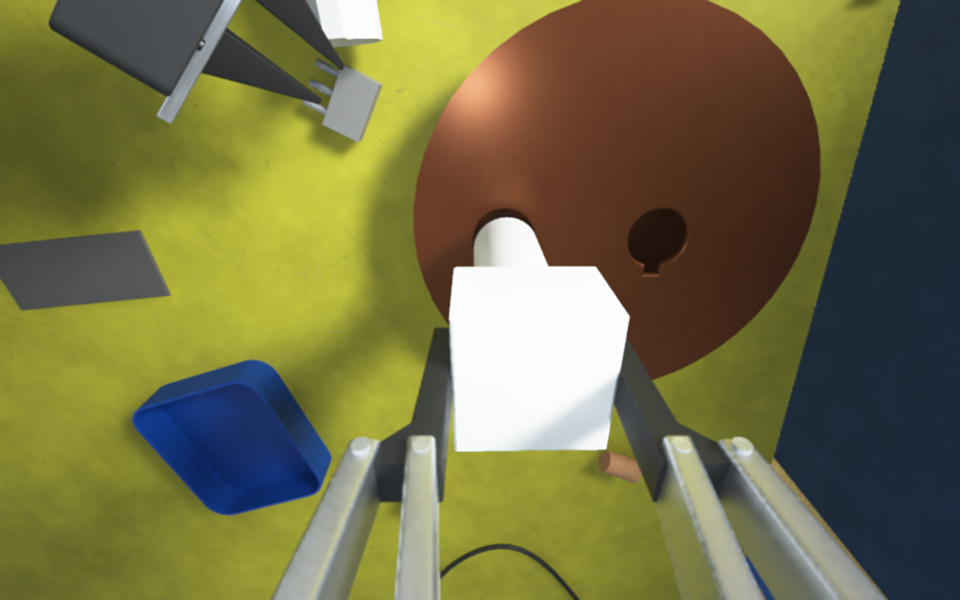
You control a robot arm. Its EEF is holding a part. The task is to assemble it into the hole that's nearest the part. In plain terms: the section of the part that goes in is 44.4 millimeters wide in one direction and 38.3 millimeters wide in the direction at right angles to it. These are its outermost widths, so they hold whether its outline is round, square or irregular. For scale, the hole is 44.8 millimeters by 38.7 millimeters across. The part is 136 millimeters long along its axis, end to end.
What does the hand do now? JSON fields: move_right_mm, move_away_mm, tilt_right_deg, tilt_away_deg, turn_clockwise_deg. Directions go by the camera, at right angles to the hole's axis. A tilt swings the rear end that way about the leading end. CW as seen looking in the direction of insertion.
{"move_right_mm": -0.1, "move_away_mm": 0.0, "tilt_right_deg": 0, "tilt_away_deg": 0, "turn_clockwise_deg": 0}

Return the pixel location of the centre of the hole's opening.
(503, 239)

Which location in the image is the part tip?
(505, 248)

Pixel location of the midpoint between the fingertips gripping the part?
(526, 343)

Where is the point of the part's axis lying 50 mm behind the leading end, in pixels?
(512, 282)

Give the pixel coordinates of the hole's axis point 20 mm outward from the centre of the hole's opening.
(505, 250)

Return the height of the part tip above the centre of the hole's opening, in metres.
0.017 m

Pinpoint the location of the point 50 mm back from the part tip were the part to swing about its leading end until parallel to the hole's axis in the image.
(512, 282)

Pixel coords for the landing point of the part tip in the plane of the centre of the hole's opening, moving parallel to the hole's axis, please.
(503, 239)
